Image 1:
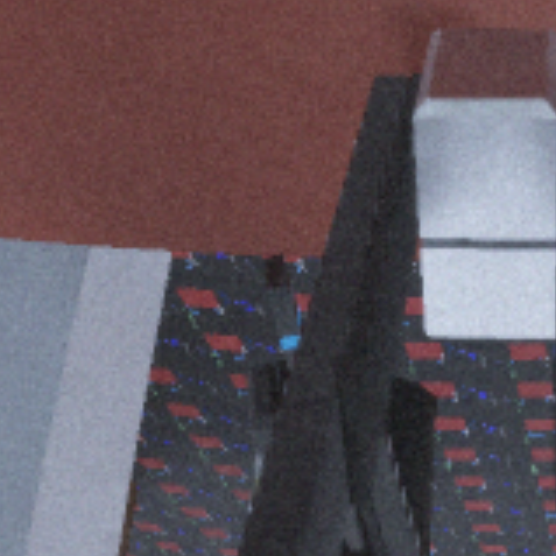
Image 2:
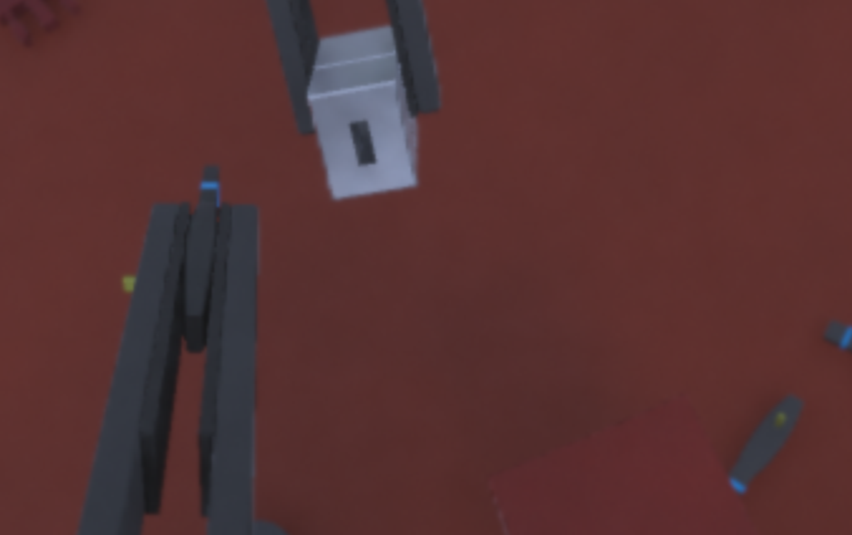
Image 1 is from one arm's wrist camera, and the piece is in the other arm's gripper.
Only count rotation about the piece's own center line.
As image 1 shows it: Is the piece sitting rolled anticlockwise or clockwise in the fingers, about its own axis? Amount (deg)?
0°
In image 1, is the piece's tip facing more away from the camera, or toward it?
Toward
